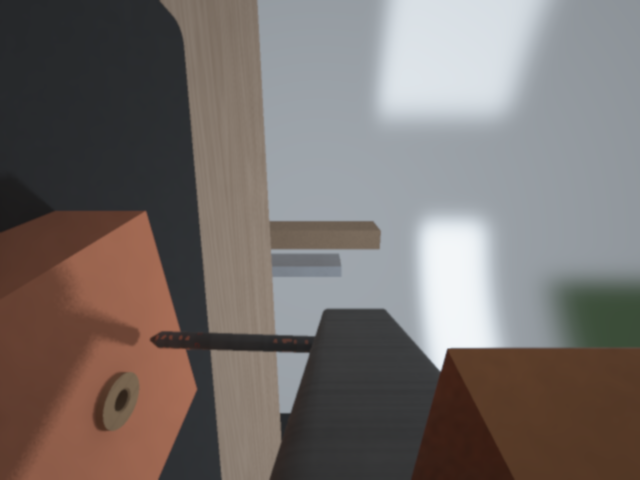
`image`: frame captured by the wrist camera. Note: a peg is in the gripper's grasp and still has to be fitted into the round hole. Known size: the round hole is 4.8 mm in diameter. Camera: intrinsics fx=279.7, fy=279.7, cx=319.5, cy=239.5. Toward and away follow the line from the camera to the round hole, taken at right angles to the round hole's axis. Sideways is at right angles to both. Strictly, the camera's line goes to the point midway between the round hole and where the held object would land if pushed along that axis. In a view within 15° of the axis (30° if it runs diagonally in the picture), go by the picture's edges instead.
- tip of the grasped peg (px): (150, 339)
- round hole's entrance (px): (122, 400)
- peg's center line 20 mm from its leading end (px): (223, 341)
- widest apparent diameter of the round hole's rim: 24 px
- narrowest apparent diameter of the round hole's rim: 11 px
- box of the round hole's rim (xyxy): [115, 389, 129, 411]
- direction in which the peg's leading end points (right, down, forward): [-1.00, -0.04, -0.01]
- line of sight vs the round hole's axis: 58.6°
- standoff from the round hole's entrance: 1 mm
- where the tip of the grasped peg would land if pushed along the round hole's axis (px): (146, 339)
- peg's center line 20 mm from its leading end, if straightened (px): (222, 339)
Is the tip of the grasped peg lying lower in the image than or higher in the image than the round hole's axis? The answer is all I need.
higher
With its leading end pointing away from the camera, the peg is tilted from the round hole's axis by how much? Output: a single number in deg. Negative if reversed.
-1.4
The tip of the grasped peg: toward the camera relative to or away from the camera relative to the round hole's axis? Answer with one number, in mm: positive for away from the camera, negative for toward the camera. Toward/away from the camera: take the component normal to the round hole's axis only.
3
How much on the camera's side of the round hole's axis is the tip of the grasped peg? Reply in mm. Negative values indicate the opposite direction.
-3
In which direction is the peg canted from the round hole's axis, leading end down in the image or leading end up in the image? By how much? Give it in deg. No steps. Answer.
1.7° up
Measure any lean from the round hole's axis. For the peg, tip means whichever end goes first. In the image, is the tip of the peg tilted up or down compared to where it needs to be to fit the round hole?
up
